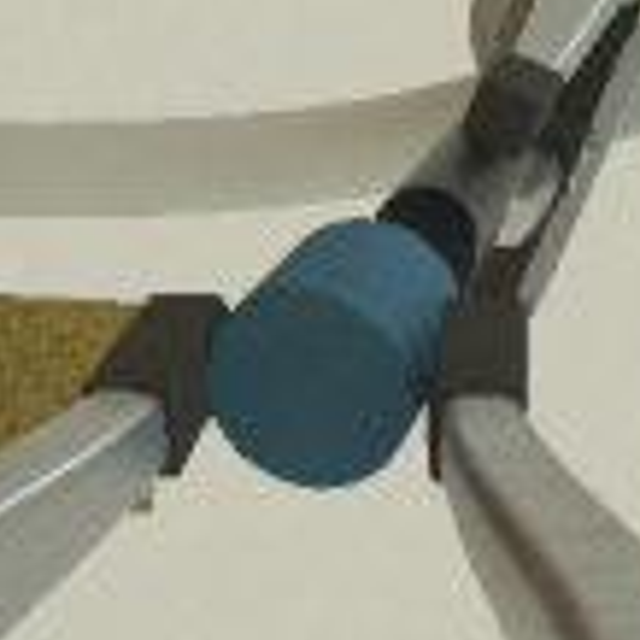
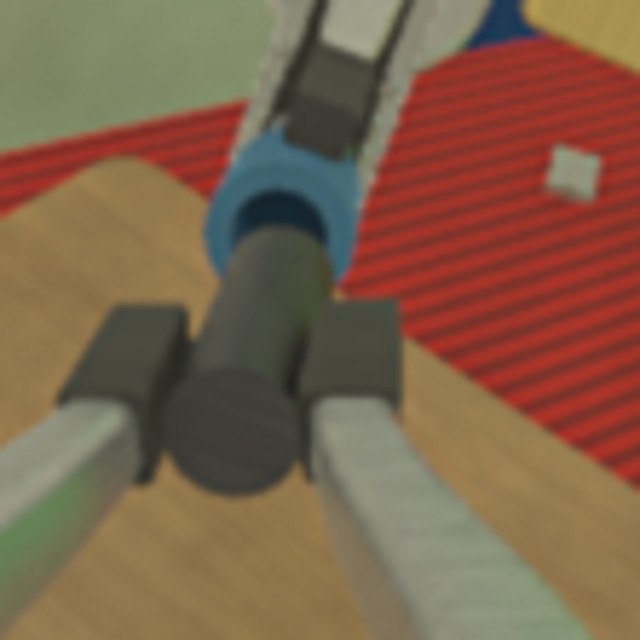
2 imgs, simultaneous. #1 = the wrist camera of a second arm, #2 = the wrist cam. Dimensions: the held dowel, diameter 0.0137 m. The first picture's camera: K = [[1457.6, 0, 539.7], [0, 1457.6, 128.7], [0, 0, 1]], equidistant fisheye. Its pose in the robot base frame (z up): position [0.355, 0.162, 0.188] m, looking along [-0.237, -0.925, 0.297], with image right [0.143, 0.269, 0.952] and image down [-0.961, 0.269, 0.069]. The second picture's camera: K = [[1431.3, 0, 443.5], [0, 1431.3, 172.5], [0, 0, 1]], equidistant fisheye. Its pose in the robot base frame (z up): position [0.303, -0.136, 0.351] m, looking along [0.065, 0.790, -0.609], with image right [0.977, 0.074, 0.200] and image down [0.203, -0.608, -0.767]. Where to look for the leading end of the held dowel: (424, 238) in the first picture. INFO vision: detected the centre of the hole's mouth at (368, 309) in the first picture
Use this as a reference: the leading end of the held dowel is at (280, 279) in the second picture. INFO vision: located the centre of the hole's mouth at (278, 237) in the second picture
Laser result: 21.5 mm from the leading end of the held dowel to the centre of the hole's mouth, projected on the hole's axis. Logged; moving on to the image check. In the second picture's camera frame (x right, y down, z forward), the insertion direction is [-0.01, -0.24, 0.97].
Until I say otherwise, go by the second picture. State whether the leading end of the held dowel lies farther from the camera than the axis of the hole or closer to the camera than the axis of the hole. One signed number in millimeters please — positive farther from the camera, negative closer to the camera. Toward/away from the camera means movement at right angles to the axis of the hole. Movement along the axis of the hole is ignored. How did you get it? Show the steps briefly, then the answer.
The second picture: tip at (280, 279), hole at (278, 237)
The first picture: tip at (424, 238), hole at (368, 309)
Let g be the gap along the axis, d the offset away from the second picture's camera, and s the offset to the right in the second picture
s ≈ 2.0 mm
In the second picture it looks 4.9 mm out along the axis: 0.3 g + 0.95 d - 0.02 s = 4.9
In the first picture it looks 11.3 mm out along the axis: 0.42 g - 0.52 d + 0.75 s = 11.3
Solving: g = 21.4 mm, d = -1.6 mm
=> -1.6
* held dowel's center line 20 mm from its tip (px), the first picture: (454, 197)
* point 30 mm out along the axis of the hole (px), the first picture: (425, 233)
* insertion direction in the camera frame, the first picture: [-0.14, 0.22, -0.97]
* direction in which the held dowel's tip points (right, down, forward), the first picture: [-0.14, 0.21, -0.97]
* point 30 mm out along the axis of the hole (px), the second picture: (254, 309)
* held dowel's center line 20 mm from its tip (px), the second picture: (262, 336)
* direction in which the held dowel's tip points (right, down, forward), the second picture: [-0.01, -0.25, 0.97]
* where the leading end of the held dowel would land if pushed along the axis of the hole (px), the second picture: (295, 230)
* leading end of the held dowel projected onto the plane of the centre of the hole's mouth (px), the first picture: (382, 294)
